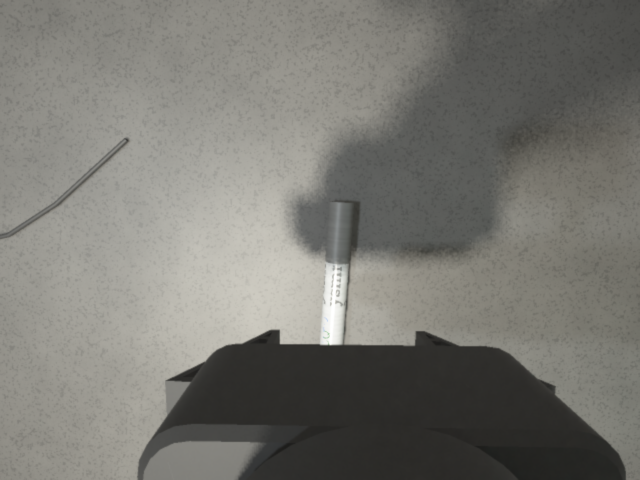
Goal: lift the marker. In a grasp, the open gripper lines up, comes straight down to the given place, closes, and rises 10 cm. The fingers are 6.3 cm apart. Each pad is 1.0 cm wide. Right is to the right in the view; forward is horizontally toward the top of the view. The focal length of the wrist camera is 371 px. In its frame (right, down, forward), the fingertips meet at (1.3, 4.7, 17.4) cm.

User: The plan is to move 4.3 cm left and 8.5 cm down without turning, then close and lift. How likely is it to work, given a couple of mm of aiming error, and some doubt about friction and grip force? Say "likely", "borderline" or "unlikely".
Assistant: unlikely

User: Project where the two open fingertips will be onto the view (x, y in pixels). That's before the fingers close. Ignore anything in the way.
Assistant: (234, 289) and (324, 290)

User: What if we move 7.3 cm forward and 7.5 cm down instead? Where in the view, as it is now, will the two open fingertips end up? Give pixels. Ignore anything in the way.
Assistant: (293, 184) and (391, 184)

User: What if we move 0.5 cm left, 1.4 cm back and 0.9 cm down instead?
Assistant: (273, 359) and (400, 360)
